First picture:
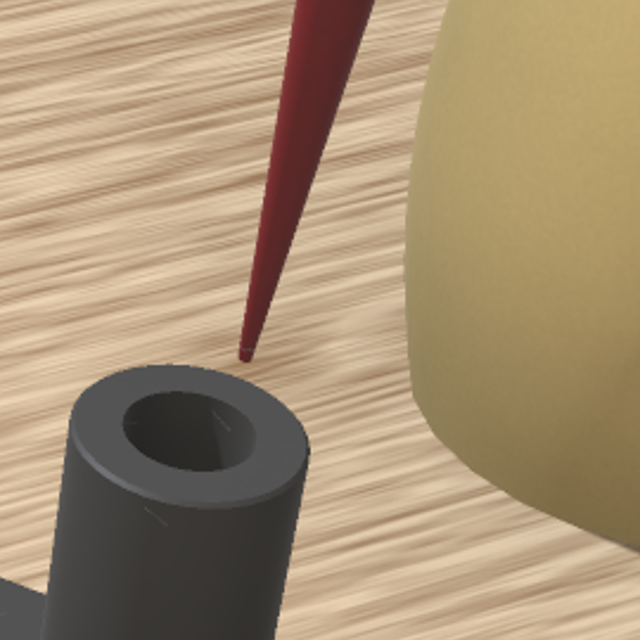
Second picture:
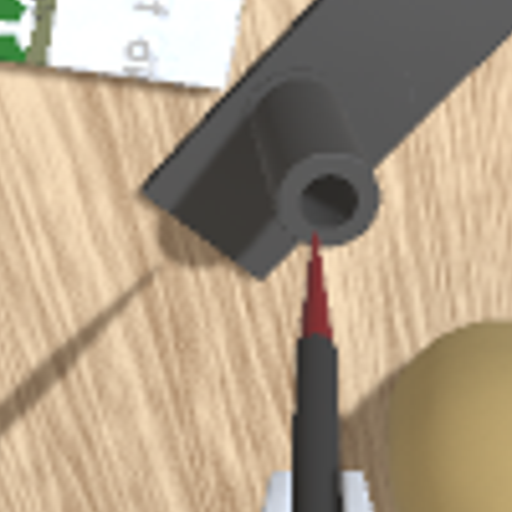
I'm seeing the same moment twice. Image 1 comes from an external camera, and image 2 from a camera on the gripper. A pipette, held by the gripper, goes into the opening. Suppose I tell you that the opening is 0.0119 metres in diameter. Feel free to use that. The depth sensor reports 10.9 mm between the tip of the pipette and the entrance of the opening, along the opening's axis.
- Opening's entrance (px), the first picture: (189, 430)
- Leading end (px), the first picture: (244, 357)
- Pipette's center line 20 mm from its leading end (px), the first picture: (289, 180)
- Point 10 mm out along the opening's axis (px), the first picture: (204, 339)
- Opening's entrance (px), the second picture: (328, 202)
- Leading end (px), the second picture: (315, 235)
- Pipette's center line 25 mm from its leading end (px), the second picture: (315, 298)
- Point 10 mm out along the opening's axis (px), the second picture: (337, 224)
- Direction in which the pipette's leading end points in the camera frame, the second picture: [0.00, -0.57, 0.82]
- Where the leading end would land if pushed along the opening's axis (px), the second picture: (306, 211)
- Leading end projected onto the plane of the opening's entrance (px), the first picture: (227, 458)
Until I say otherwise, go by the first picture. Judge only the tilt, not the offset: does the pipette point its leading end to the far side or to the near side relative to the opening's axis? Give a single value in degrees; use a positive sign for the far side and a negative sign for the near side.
+8
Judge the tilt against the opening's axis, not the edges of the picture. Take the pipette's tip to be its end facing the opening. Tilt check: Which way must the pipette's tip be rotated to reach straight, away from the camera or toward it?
The tip must be rotated 8° toward the camera.
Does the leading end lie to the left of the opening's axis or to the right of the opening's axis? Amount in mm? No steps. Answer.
3.6 mm right
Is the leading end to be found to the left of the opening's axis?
No
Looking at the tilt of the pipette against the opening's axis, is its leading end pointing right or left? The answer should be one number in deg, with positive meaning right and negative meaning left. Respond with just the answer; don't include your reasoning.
-3
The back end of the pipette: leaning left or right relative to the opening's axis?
Right
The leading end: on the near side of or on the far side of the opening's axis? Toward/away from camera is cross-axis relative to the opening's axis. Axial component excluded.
Near side
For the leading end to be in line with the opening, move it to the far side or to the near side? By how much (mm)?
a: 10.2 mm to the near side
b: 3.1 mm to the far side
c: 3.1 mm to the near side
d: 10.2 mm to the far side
b
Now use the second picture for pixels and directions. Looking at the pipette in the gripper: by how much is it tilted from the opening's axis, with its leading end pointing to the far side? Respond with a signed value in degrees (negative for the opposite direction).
+4
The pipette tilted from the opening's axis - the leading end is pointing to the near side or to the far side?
Far side
